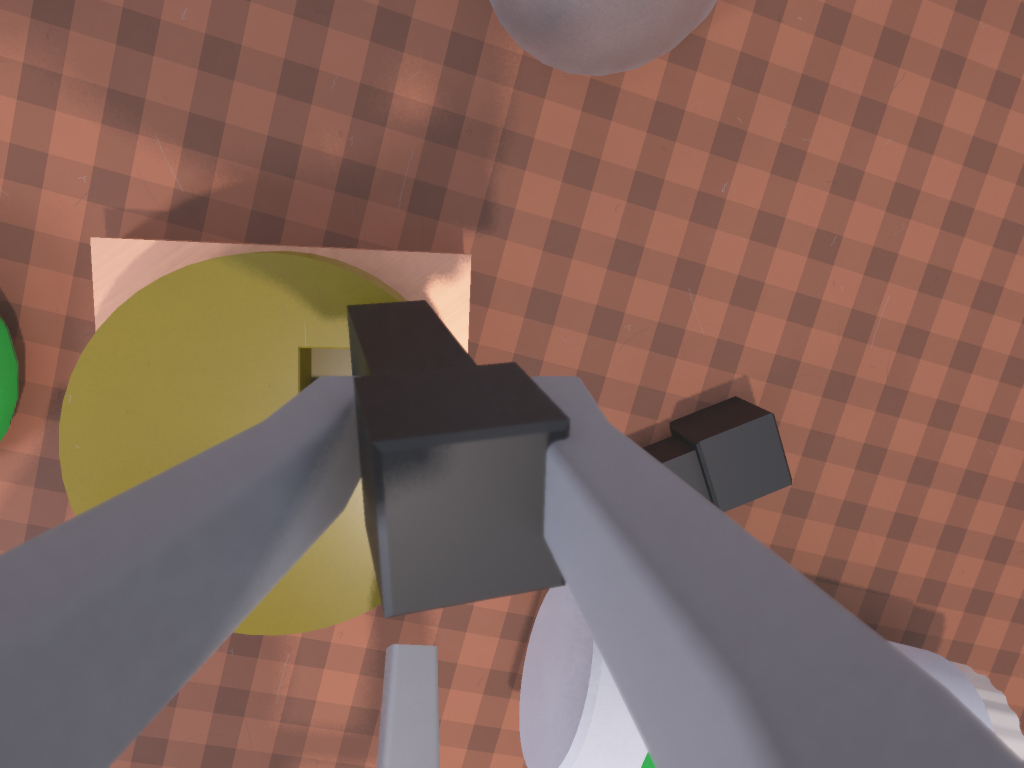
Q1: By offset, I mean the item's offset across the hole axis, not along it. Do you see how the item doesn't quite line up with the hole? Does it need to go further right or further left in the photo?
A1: It needs to go further left.
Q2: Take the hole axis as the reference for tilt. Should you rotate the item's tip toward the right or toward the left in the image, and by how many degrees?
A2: Toward the right, 7.8°
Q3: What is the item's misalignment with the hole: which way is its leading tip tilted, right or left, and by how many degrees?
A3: Left, 7.8 degrees
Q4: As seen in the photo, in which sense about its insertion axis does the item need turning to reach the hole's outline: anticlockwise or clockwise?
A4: clockwise
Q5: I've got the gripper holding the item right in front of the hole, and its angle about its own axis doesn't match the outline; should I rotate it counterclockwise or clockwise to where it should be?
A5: Rotate it 4.8° clockwise.
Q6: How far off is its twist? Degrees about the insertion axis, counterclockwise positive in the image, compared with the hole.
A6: +4.8
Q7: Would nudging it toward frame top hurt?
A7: Yes
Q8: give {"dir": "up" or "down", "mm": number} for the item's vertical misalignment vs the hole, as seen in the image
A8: {"dir": "up", "mm": 12}
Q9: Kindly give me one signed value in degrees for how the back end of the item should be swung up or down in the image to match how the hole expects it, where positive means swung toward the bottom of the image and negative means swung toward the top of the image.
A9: -8.4°
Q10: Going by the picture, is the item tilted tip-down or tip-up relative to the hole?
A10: tip-up
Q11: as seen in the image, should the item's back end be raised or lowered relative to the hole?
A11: it should be raised.
